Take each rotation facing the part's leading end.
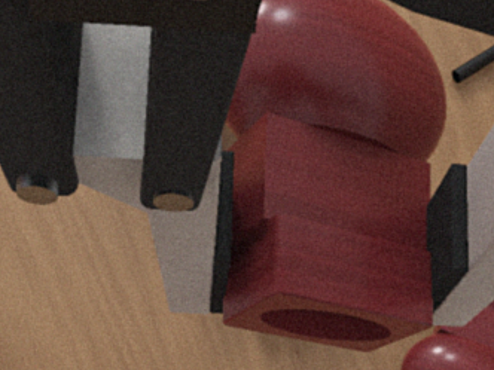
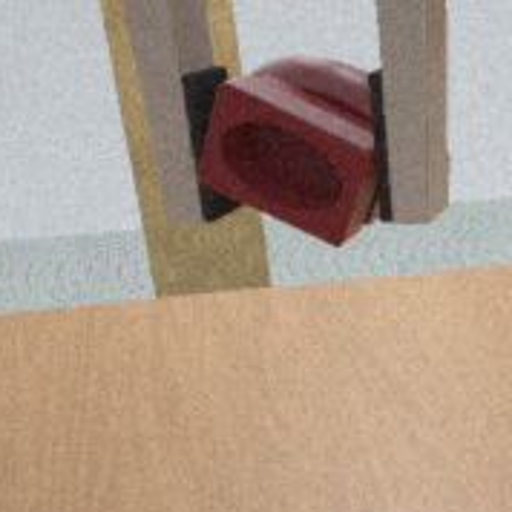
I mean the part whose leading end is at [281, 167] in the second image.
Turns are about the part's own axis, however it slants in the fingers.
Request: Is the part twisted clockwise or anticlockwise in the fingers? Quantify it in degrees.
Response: Clockwise, 24 deg
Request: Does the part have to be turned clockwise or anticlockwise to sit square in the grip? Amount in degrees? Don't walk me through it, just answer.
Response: Anticlockwise, 24 deg
